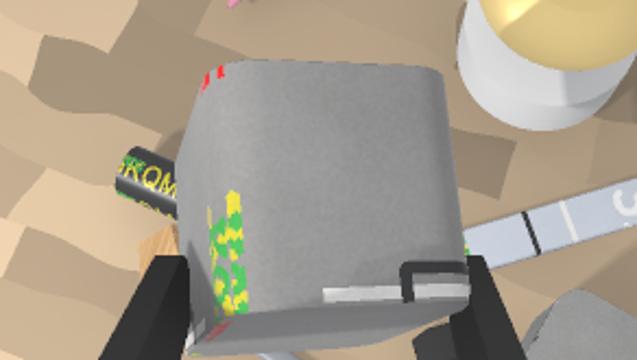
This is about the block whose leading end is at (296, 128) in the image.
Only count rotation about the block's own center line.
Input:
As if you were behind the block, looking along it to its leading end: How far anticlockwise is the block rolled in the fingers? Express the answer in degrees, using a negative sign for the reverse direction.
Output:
-17
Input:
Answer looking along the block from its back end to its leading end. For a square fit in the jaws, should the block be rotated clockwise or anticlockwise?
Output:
Anticlockwise
